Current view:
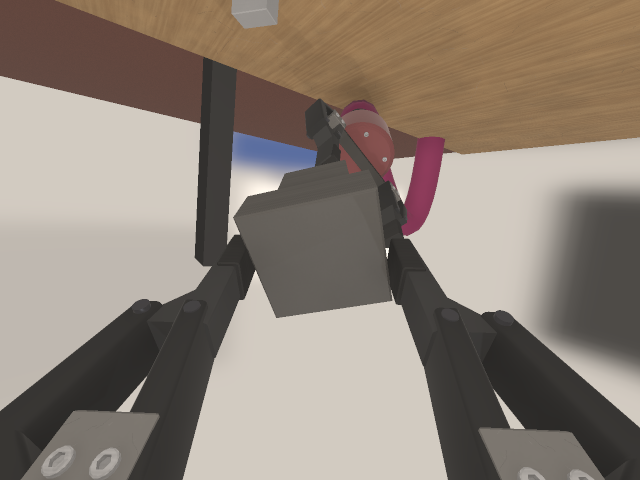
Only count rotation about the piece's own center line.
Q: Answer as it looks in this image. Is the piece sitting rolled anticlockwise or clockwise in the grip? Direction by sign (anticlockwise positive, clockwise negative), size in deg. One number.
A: 14.1

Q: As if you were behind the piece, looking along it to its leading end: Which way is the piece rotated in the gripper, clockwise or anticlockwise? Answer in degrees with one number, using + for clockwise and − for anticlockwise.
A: -14.1

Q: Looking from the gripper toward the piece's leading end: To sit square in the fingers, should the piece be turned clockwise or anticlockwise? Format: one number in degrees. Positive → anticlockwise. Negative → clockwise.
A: -14.1

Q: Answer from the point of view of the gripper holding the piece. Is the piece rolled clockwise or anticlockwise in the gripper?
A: anticlockwise
